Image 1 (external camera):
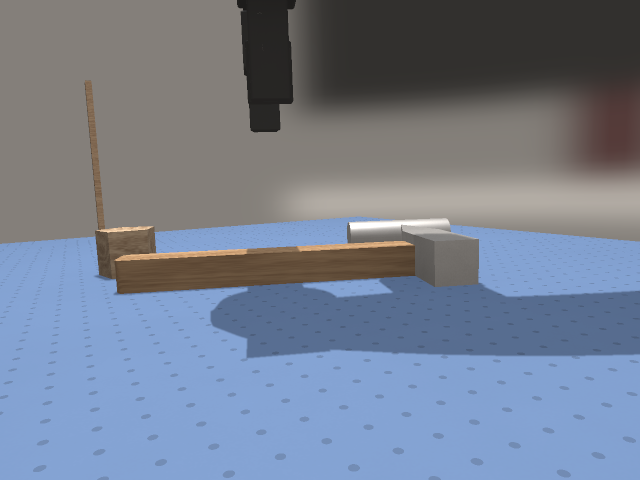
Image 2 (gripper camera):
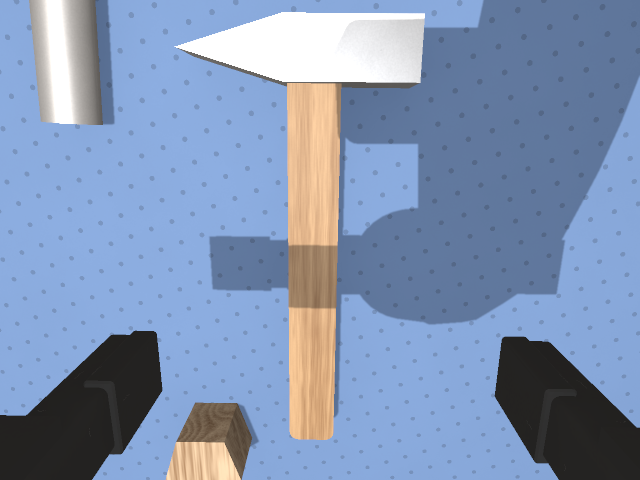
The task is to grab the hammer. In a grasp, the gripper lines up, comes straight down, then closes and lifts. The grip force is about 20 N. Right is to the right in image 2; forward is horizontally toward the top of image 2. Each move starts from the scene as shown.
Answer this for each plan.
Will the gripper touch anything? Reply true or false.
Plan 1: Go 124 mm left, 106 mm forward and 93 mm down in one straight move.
true
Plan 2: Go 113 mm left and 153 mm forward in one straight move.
false
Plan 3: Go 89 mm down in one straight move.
false
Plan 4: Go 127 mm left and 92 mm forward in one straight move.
false
